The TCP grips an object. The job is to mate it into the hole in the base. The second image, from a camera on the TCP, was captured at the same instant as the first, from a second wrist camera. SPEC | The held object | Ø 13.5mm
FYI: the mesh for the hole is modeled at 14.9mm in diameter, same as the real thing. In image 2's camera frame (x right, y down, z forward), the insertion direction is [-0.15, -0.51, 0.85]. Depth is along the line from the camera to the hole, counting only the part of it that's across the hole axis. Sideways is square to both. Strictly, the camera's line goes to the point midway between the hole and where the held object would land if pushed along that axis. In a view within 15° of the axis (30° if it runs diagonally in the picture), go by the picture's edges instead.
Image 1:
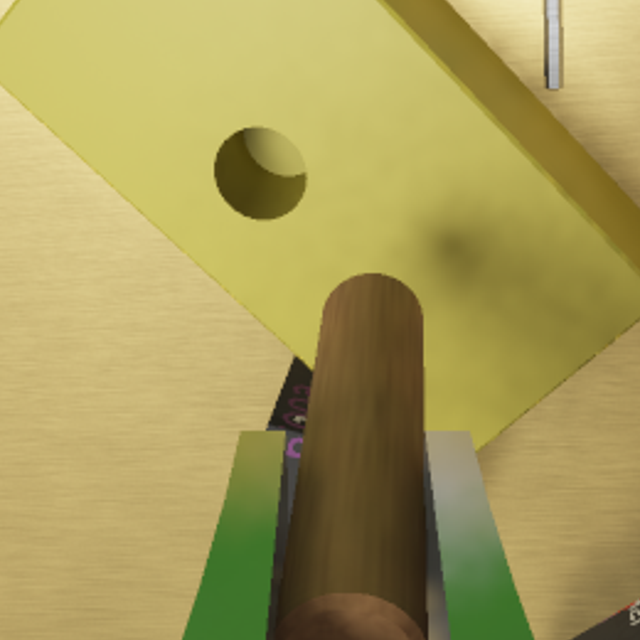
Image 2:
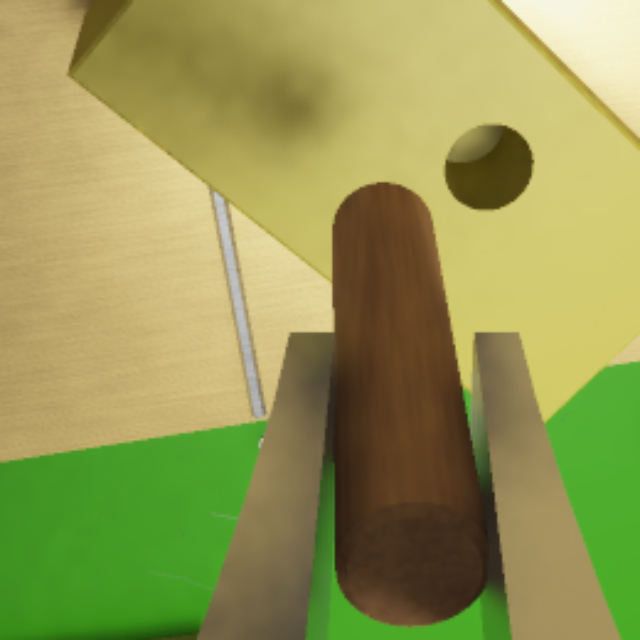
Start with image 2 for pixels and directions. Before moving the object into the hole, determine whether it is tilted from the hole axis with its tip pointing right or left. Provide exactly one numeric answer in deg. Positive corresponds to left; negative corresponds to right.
-5
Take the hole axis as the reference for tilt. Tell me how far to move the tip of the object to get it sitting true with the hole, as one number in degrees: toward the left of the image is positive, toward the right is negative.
5°
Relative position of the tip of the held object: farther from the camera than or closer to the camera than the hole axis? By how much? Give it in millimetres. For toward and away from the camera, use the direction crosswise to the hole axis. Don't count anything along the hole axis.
closer, 15 mm
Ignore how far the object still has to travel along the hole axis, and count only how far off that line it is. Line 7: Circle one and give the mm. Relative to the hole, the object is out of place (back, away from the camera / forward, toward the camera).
Forward, toward the camera, 15 mm
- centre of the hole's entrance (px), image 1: (260, 174)
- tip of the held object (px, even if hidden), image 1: (372, 318)
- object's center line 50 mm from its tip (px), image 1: (359, 515)
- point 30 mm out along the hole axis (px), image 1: (219, 240)
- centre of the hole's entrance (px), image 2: (489, 168)
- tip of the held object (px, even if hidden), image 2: (382, 227)
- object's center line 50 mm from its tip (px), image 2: (400, 424)
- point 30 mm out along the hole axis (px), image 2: (529, 240)
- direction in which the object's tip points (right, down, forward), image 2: [-0.06, -0.52, 0.85]
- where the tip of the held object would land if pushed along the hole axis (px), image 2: (352, 134)
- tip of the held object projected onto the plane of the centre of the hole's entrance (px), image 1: (400, 221)
